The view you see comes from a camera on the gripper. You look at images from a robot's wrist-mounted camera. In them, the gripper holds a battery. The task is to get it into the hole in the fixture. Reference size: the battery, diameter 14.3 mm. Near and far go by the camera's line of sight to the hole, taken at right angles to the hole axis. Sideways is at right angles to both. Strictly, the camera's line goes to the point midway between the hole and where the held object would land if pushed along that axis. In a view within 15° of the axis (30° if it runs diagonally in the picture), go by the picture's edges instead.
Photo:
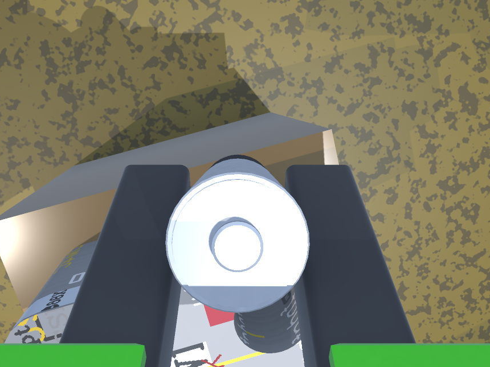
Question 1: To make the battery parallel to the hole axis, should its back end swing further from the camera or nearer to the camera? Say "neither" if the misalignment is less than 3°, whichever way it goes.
Further
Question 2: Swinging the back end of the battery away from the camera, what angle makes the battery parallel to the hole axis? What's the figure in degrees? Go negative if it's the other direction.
7
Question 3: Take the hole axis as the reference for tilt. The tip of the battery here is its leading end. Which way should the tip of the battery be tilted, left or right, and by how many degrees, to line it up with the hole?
Left, 3 degrees
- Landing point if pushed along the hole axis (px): [237, 188]
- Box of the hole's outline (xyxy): [234, 282, 310, 353]
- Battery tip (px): [237, 189]
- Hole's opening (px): [272, 318]
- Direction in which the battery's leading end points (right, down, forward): [0.00, -0.14, 0.99]
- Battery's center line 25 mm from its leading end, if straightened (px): [254, 223]
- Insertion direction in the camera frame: [-0.10, -0.24, 0.97]
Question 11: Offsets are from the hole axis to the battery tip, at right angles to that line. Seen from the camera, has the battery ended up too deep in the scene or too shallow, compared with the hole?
Too shallow
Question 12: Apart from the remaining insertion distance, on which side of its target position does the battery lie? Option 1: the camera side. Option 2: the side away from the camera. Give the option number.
1
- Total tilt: 8°
